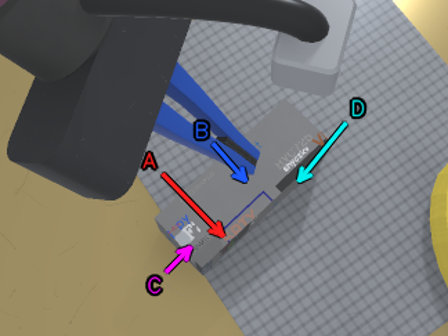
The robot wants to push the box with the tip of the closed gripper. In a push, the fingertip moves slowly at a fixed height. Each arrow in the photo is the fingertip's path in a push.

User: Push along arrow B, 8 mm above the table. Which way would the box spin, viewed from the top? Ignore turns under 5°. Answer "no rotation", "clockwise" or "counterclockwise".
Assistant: clockwise
